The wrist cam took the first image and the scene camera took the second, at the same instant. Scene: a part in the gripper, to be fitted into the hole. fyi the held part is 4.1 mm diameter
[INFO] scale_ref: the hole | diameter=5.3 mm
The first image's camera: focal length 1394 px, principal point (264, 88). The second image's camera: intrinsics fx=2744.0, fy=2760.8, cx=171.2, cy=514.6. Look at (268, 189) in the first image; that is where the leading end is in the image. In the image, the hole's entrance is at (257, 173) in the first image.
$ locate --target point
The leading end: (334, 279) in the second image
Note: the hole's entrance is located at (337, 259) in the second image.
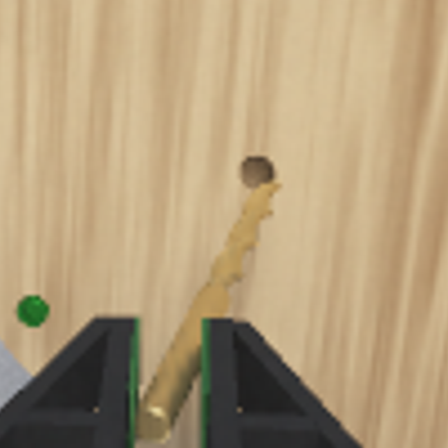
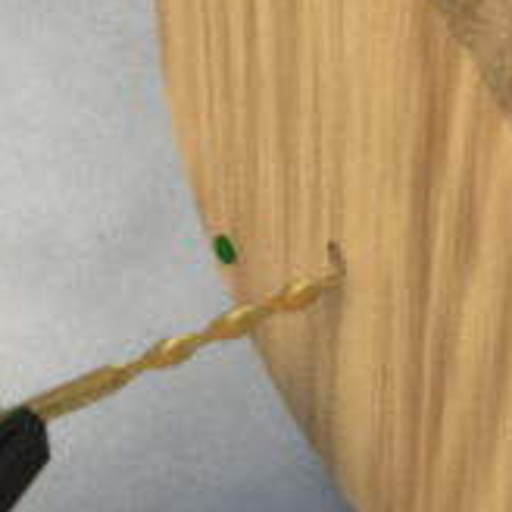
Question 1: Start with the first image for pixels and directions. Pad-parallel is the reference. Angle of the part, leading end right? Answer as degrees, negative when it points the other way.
13
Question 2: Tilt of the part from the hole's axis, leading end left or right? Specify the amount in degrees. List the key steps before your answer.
Leading end at (268, 189)
50 mm back along its center line: (186, 354)
If it were straight, that would be at (210, 351)
The difference has a component of 21.2 px left
At about 9.25 px/mm, that's 21.2 / 9.25 = 2.3 mm
Its rear end leans asin(2.3 / 50) = 3° that way, so its leading end points right
Answer: 3 degrees right
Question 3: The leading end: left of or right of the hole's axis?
Right
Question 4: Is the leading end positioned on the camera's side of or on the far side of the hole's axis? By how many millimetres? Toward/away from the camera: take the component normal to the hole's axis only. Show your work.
The first image: leading end at (268, 189), hole at (257, 173)
The second image: leading end at (334, 279), hole at (337, 259)
Let g be the gap along the axis, d the offset away from the first image's camera, and s the offset to the right in the first image
s ≈ 2.4 mm
In the first image it looks 1.5 mm out along the axis: 0.37 g + 0.93 d - 0.01 s = 1.5
In the second image it looks 1.6 mm out along the axis: 0.93 g + 0.34 d - 0.15 s = 1.6
Solving: g = 1.8 mm, d = 0.9 mm
Answer: 0.9 mm to the far side
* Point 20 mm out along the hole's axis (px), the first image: (236, 225)
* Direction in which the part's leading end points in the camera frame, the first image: [0.18, -0.29, 0.94]
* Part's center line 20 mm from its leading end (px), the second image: (212, 333)
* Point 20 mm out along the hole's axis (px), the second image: (218, 315)
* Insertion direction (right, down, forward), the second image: [0.86, -0.43, 0.28]
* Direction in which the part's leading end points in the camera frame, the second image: [0.88, -0.40, 0.24]
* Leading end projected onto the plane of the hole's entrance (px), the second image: (344, 275)
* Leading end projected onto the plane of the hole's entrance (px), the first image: (270, 184)
